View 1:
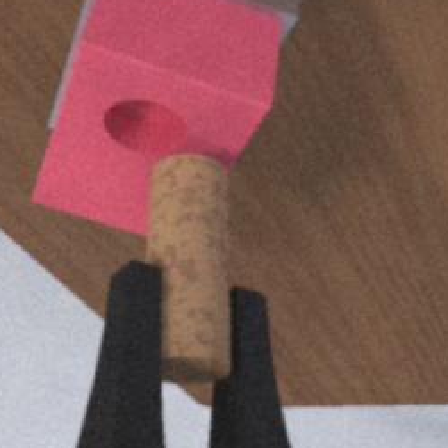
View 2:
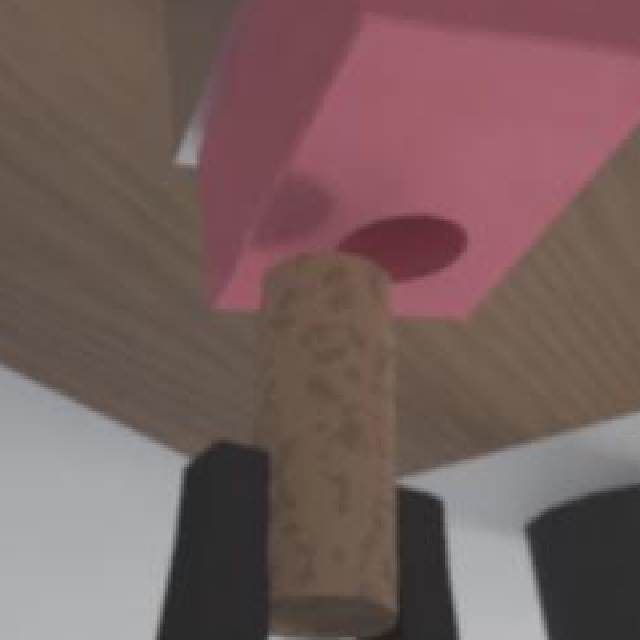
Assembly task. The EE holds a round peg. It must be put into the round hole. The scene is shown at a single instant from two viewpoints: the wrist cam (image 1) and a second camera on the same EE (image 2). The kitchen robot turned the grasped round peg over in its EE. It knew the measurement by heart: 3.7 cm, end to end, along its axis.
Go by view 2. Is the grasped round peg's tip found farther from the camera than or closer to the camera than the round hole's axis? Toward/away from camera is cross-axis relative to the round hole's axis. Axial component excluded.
closer
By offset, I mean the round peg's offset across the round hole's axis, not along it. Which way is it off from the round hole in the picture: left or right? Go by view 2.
Left
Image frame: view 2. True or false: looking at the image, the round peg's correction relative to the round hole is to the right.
True
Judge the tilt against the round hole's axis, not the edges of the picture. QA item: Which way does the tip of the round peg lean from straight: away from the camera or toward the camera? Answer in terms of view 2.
The tip leans 5° away from the camera.
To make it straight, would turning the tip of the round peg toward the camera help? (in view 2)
Yes
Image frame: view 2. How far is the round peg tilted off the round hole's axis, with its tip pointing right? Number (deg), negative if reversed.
7
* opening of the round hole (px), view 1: (145, 128)
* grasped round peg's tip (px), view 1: (189, 175)
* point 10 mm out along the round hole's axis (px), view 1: (134, 170)
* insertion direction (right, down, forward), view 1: [0.14, -0.76, 0.64]
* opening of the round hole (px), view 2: (400, 251)
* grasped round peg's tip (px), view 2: (326, 287)
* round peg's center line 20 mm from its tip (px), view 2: (323, 455)
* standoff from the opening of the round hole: 6 mm
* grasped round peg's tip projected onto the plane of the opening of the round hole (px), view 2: (319, 239)
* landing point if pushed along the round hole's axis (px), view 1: (194, 149)
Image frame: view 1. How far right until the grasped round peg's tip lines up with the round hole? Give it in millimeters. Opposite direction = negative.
-10
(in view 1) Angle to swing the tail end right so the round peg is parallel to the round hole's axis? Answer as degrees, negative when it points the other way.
-8
